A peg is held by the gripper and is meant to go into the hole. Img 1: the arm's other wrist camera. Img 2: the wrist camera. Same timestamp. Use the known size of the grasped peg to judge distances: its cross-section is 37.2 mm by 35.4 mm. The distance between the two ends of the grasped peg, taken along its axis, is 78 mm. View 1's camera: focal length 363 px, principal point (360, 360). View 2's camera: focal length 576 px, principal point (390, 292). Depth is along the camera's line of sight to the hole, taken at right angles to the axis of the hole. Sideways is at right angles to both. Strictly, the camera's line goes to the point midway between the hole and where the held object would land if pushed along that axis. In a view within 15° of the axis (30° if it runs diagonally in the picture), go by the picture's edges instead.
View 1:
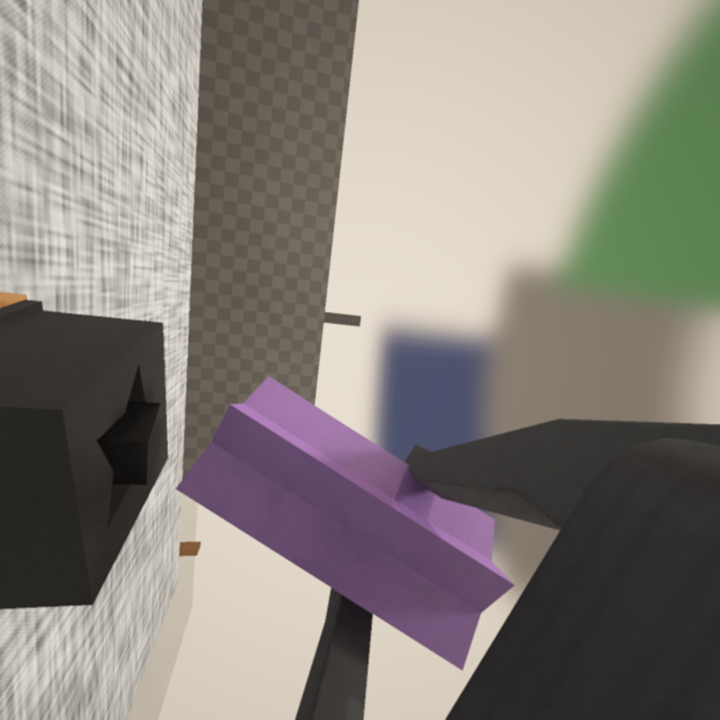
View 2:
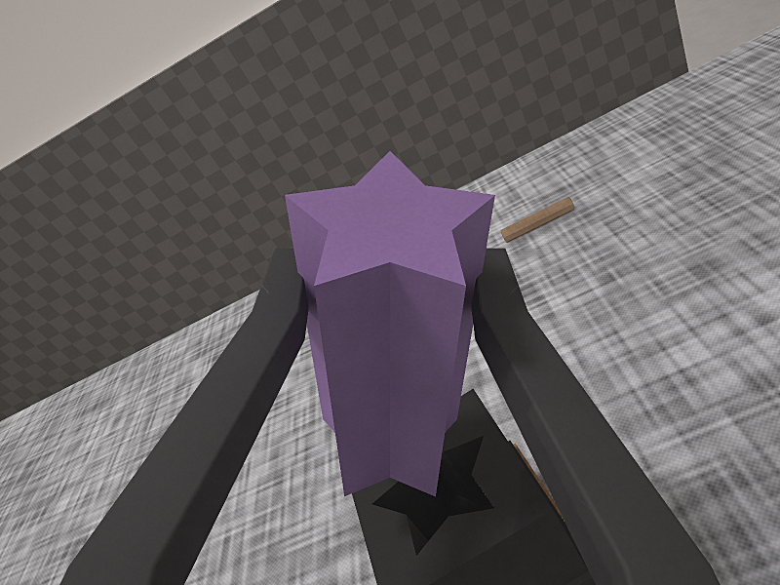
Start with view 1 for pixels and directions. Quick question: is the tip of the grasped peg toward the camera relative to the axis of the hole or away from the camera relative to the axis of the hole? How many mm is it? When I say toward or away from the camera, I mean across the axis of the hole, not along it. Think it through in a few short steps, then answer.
View 1: tip at (226, 433), hole at (133, 442)
View 2: tip at (389, 439), hole at (434, 485)
Let g be the gap along the axis, d the offset away from view 1's camera, and s the offset downward in view 1
s ≈ -3.1 mm
In view 1 it looks 21.4 mm out along the axis: 0.95 g + 0.32 d = 21.4
In view 2 it looks -2.2 mm across the axis (right is positive): 0.71 d + 0.71 s = -2.2
Solving: g = 22.5 mm, d = 0.0 mm
Final answer: 0.0 mm
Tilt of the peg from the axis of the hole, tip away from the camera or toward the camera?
away
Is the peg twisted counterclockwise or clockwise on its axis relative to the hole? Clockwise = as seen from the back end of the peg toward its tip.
clockwise
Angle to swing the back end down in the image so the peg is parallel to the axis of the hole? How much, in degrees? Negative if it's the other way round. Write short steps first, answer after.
Tip at (226, 433)
50 mm back along its center line: (380, 531)
If it were straight, that would be at (400, 441)
The difference has a component of 88.8 px down in the image
At about 3.64 px/mm, that's 88.8 / 3.64 = 24.4 mm
Its back end leans asin(24.4 / 50) = 29° that way, so its tip points up in the image
Final answer: -29
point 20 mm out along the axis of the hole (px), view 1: (215, 445)
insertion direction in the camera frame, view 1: [-0.97, -0.09, -0.21]
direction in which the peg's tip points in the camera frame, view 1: [-0.84, -0.54, 0.00]
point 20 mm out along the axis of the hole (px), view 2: (404, 444)
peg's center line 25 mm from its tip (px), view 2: (389, 388)
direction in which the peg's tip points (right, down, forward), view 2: [0.00, 0.67, 0.74]
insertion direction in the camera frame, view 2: [0.45, 0.73, 0.52]
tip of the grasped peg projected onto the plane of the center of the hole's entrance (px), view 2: (425, 485)
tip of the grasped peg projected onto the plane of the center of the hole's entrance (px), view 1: (135, 429)
